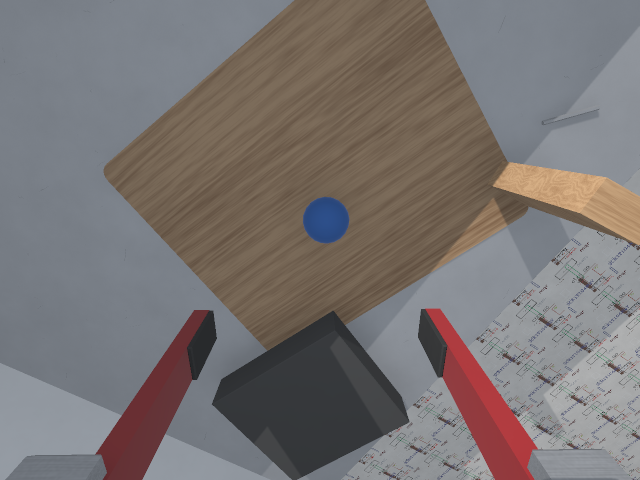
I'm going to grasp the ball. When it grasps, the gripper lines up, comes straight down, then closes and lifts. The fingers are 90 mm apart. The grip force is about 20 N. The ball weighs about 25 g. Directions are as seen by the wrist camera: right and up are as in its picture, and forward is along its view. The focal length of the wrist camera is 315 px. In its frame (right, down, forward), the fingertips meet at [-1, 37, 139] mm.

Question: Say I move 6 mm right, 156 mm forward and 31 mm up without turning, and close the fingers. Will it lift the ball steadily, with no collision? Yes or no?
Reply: No

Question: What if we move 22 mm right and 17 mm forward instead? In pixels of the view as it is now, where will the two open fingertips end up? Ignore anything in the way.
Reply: [271, 315] and [453, 313]

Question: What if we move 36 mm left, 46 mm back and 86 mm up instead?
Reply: [41, 75] and [346, 75]
